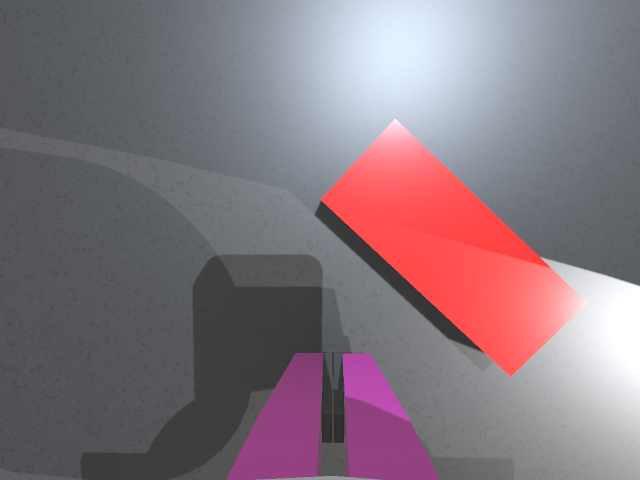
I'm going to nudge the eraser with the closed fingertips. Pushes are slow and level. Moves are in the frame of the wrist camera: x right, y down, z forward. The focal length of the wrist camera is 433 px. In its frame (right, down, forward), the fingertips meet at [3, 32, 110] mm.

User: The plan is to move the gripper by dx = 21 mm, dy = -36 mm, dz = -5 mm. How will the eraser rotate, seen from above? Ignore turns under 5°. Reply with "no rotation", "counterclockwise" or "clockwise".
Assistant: clockwise

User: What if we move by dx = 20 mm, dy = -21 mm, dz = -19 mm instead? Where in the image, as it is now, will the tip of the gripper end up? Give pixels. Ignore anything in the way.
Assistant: [432, 292]
